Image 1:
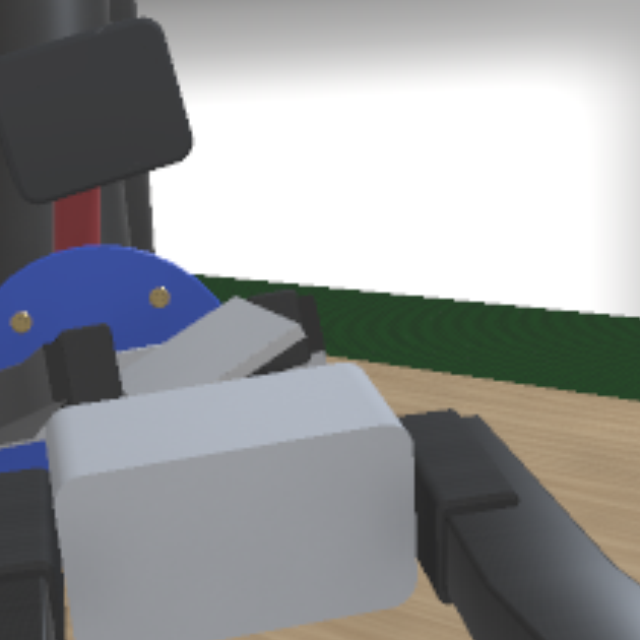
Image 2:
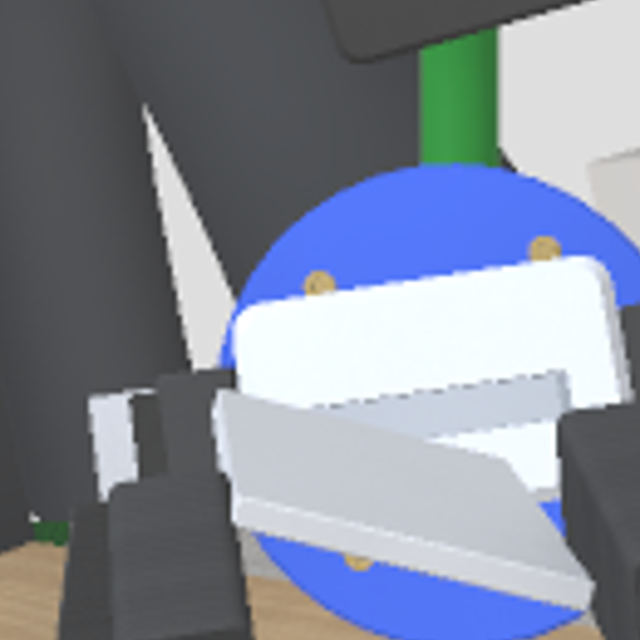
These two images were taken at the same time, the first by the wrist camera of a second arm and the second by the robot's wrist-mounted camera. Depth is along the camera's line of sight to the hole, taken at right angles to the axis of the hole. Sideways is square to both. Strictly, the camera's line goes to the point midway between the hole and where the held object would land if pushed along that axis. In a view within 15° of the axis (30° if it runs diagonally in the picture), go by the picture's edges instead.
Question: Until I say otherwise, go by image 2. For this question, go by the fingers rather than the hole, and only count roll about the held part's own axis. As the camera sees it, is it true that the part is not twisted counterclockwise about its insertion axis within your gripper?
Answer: Yes

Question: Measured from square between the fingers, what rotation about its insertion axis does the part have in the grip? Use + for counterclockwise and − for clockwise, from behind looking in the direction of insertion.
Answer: -23°

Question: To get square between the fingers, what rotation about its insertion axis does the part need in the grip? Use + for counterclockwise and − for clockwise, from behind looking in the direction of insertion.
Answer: 23°

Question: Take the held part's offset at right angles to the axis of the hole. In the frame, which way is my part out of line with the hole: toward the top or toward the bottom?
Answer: bottom

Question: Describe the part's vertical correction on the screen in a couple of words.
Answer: Move it up

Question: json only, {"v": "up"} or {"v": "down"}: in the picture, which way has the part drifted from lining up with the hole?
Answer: {"v": "down"}

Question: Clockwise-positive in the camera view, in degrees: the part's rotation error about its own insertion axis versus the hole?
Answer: 23°

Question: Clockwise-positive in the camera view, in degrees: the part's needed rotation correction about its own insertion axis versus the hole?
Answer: -23°

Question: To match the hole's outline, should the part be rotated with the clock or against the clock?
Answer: against

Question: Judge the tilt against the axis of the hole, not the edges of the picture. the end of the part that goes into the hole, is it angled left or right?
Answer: left

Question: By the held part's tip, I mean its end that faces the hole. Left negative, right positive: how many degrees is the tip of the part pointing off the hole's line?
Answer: -7°

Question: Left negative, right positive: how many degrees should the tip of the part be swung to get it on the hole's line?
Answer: 7°

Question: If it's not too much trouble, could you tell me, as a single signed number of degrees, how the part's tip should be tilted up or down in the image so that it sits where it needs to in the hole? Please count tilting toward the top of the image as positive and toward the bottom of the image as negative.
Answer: -13°

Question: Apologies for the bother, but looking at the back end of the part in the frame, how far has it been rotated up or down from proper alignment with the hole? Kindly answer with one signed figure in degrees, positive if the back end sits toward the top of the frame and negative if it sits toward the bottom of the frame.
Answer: -13°

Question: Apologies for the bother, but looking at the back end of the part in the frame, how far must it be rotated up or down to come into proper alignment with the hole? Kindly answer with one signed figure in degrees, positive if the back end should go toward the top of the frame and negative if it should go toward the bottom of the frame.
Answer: +13°

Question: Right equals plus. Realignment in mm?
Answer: 6.2 mm

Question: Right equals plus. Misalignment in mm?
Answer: -6.2 mm

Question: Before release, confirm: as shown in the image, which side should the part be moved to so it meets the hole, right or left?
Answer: Right
